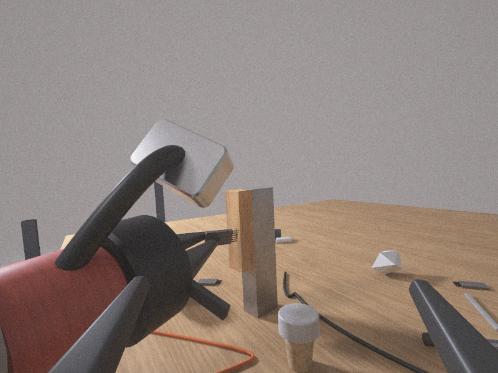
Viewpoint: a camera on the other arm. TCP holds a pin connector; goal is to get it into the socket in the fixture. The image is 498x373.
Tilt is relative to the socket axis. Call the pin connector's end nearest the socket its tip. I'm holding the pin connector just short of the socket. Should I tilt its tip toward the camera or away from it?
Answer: Away from the camera.
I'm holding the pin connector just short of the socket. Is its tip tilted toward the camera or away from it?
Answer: Toward the camera.
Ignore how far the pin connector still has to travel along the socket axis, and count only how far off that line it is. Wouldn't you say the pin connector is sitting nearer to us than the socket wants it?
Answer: Yes
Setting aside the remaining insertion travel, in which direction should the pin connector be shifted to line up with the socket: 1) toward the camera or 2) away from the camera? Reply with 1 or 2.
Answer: 2
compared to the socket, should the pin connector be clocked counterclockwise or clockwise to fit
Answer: counterclockwise
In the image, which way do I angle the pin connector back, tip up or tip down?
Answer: Tip up
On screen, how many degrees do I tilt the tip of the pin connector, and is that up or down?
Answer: 8°, up
